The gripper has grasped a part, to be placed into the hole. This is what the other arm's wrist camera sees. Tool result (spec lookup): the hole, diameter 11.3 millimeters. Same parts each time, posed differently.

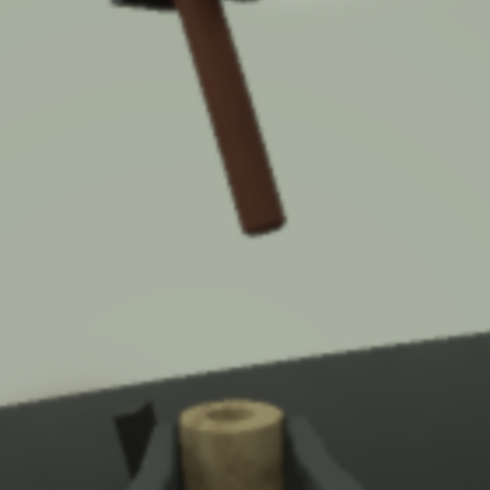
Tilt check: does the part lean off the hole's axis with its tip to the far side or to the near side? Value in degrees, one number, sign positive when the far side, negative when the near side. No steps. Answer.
-10
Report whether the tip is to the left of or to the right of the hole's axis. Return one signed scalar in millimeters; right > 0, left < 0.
9
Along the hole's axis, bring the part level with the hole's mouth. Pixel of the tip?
(272, 410)

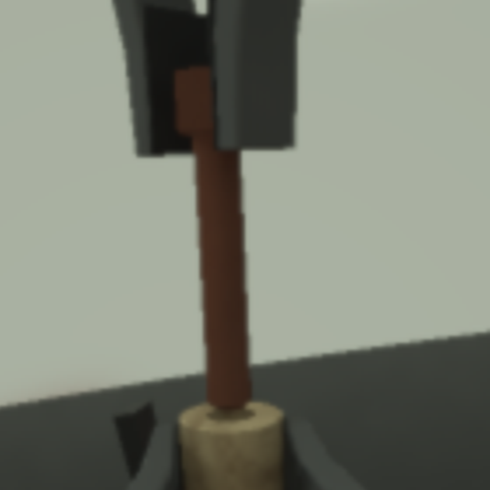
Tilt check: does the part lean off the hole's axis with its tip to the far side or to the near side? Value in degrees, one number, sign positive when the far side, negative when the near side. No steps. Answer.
0
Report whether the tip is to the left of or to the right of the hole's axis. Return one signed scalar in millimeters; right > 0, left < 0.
0
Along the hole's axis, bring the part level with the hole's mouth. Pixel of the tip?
(230, 414)

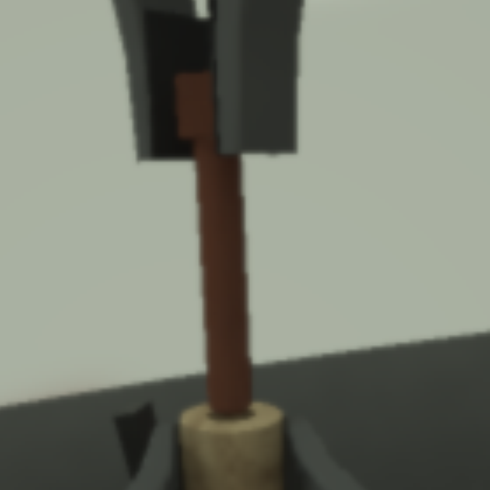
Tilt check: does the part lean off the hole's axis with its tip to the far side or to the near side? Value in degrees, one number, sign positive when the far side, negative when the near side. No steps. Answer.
0
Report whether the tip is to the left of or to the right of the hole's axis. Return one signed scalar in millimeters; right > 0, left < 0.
0
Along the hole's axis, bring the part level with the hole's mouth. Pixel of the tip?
(230, 414)

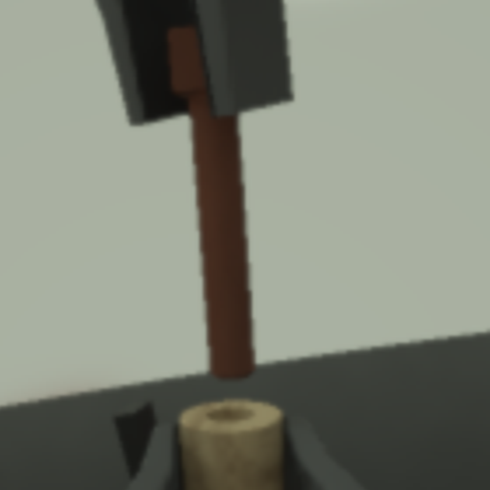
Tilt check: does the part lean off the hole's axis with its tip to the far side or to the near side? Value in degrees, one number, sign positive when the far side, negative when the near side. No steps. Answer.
0
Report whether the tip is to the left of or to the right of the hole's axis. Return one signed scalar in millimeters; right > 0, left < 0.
1
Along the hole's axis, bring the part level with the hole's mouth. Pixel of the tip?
(234, 420)

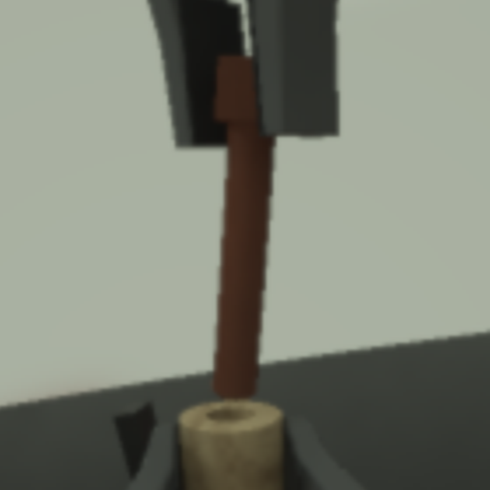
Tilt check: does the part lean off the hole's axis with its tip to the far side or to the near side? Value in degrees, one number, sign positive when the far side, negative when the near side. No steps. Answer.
5
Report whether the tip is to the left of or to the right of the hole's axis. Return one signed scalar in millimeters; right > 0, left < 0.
1
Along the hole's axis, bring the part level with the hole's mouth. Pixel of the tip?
(234, 413)

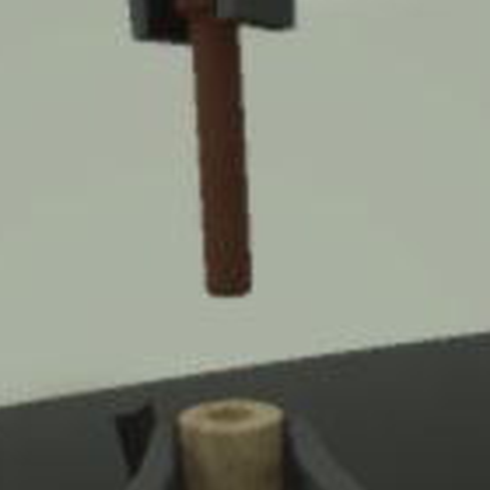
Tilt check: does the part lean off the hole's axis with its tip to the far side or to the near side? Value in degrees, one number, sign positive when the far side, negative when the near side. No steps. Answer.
0
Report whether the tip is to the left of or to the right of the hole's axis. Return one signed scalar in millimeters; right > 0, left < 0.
1
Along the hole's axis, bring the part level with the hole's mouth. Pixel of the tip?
(234, 417)
